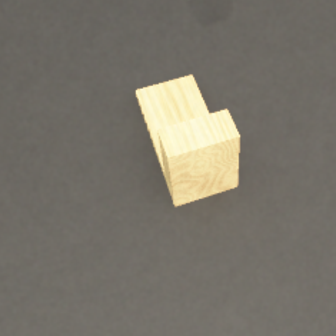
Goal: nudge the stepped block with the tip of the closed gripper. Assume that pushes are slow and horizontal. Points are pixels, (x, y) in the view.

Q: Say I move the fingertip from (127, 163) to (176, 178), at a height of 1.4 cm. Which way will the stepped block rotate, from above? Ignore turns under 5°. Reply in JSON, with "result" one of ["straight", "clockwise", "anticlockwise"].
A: {"result": "anticlockwise"}
